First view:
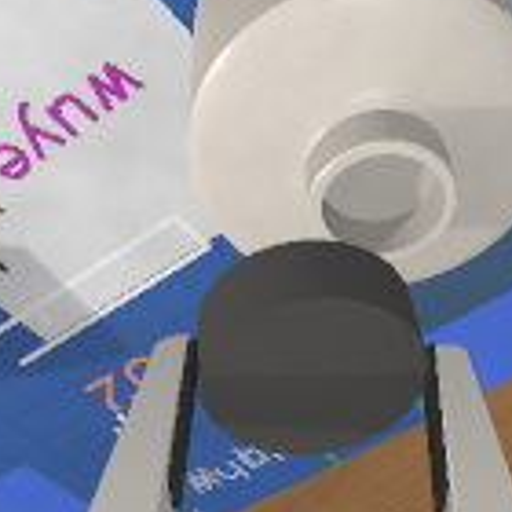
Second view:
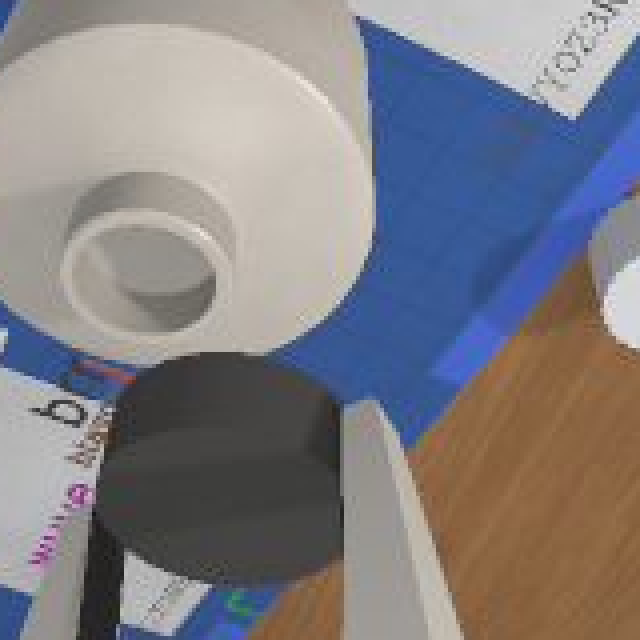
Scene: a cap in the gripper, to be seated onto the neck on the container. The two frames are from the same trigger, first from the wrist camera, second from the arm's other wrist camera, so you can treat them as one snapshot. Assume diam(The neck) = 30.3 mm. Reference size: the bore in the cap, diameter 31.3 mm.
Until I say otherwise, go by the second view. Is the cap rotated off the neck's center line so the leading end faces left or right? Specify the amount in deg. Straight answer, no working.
2° right
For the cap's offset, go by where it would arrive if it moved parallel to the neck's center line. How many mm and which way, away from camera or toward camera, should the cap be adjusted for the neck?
6.3 mm away from the camera.
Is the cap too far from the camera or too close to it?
Too close to the camera, by 6.3 mm.
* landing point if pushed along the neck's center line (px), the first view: [294, 186]
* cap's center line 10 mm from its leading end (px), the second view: [227, 493]
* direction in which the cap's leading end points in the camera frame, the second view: [0.13, -0.74, 0.66]
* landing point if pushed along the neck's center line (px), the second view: [250, 268]
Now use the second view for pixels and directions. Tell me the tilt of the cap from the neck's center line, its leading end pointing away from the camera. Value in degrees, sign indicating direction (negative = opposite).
-2
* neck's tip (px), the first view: [383, 205]
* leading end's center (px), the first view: [304, 321]
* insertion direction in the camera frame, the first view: [-0.05, -0.68, 0.74]
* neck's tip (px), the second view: [143, 282]
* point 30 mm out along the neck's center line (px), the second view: [119, 410]
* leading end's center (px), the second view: [235, 438]
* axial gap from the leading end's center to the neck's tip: 38.0 mm
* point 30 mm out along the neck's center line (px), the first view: [402, 309]
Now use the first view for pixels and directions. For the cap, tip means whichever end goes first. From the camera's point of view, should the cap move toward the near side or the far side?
Toward the far side.
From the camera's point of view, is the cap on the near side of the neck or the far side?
The near side.
